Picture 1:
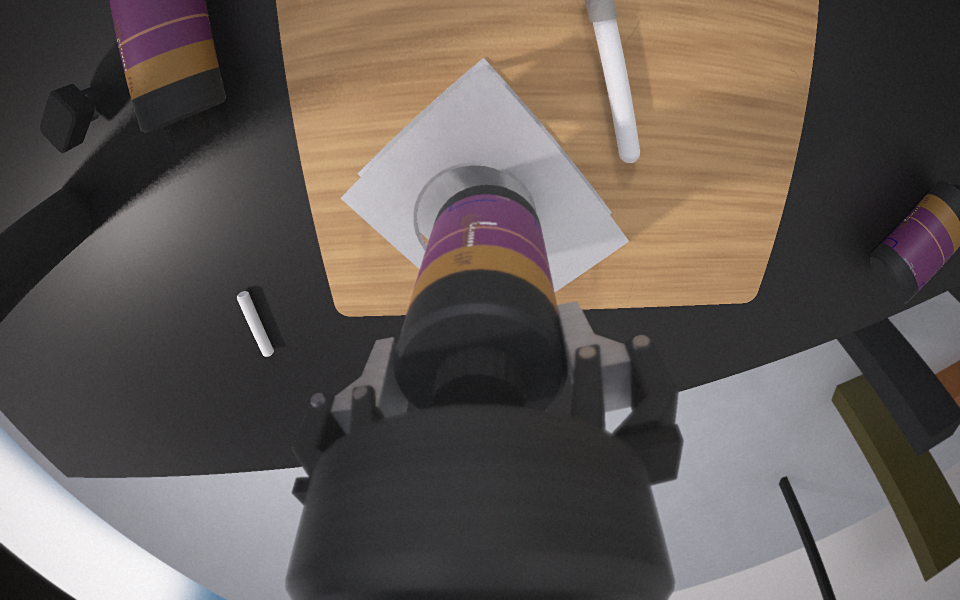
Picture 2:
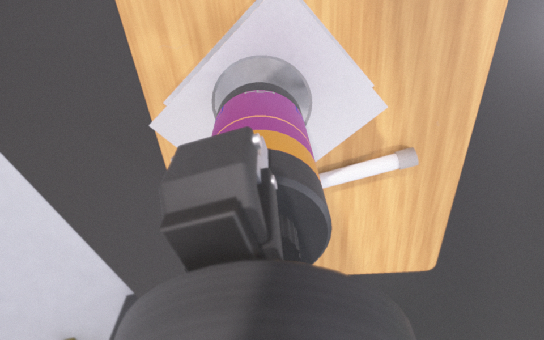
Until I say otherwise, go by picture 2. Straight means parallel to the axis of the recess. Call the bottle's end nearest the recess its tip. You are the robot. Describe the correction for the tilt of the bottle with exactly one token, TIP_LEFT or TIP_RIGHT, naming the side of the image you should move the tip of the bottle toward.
TIP_RIGHT

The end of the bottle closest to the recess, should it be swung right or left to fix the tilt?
It should be swung right.

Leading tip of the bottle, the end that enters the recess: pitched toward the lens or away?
Away

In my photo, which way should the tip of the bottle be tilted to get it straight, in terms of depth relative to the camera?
Toward the camera

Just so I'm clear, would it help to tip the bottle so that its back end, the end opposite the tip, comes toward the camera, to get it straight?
No

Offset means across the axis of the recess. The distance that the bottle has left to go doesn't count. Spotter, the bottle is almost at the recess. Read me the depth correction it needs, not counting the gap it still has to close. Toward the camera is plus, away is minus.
+6.6 mm

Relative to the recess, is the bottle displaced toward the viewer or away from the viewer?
Away from the viewer
